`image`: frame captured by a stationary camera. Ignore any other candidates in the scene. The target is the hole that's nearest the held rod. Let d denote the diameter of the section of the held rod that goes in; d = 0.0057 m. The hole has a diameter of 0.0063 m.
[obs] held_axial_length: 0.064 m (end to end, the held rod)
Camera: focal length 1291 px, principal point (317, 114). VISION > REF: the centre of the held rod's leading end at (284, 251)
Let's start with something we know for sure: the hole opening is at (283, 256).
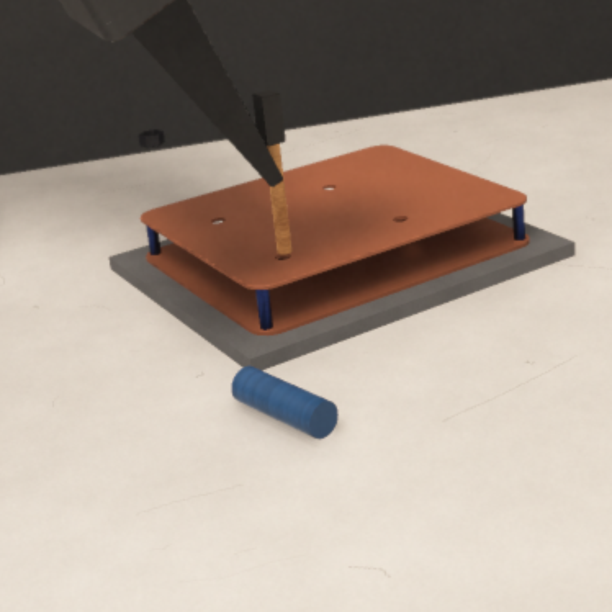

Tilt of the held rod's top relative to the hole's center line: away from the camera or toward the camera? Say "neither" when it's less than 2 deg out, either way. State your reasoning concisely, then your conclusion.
If it were straight, the held rod would be seen about 68° from end-on
It's seen about 68° from end-on
Its top leans 68 - 68 = 0°
So: neither

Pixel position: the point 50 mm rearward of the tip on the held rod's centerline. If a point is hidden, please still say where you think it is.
(270, 128)

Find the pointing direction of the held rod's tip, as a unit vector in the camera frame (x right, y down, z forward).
[0.10, 0.96, 0.27]

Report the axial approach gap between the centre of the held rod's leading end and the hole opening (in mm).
1.9 mm

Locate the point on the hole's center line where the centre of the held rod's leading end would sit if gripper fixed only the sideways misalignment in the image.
(282, 252)

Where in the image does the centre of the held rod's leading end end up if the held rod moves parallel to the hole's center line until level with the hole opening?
(285, 256)

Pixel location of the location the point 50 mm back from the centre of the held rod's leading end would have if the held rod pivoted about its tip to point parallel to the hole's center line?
(270, 128)
